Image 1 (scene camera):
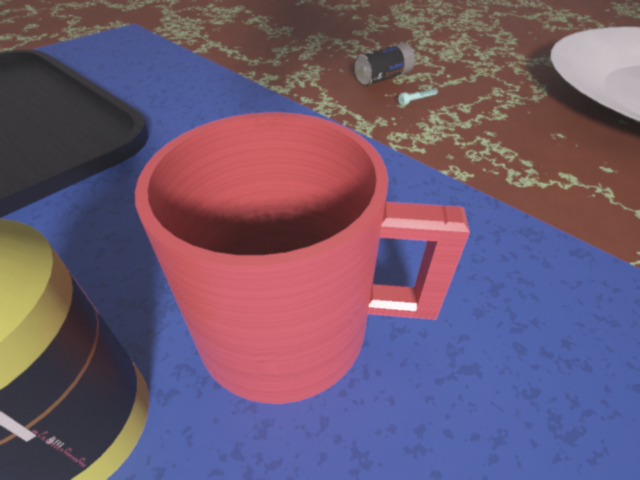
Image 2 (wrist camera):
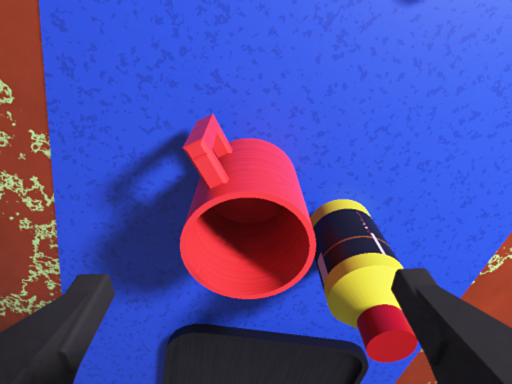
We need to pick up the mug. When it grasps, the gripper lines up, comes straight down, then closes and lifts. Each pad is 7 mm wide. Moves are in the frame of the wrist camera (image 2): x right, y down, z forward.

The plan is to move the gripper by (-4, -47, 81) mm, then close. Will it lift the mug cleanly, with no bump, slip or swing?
Yes
